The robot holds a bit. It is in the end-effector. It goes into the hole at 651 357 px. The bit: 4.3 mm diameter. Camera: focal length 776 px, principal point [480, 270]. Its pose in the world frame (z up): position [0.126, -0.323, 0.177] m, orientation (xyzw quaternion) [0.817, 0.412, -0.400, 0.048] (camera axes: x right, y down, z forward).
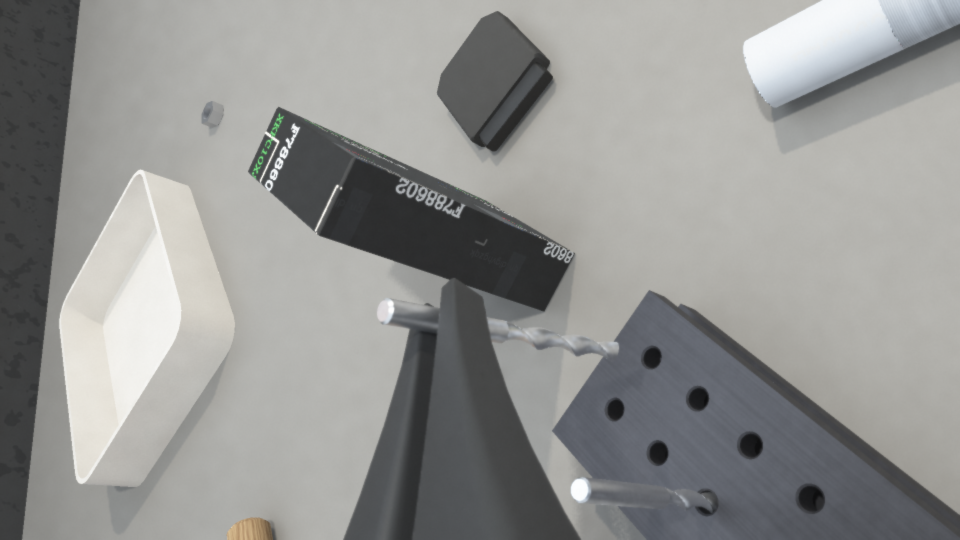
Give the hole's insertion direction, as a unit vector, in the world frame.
[0.00, 0.00, -1.00]
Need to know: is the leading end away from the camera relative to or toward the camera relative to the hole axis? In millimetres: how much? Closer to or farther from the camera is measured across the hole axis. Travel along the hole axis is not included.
5.4 mm toward
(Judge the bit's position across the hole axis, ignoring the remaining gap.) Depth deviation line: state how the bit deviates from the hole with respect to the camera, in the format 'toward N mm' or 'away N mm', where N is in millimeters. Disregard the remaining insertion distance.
toward 5.4 mm
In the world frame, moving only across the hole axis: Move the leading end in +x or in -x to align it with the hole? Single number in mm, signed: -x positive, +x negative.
5.2
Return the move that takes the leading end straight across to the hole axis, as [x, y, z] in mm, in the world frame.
[-5.2, -2.2, 0.0]
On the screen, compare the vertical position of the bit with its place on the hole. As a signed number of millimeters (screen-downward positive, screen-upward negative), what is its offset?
+1.3 mm
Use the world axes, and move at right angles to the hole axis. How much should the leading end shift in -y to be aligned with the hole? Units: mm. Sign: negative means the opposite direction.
2.2
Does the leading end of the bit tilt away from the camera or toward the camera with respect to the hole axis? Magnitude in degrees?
3.0 degrees toward
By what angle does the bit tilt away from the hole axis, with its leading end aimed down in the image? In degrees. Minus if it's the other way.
-4.6
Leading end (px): [614, 352]
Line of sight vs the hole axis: 33.7 degrees
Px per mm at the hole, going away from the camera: 3.7
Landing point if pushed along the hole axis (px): [669, 369]
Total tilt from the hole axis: 5.5 degrees
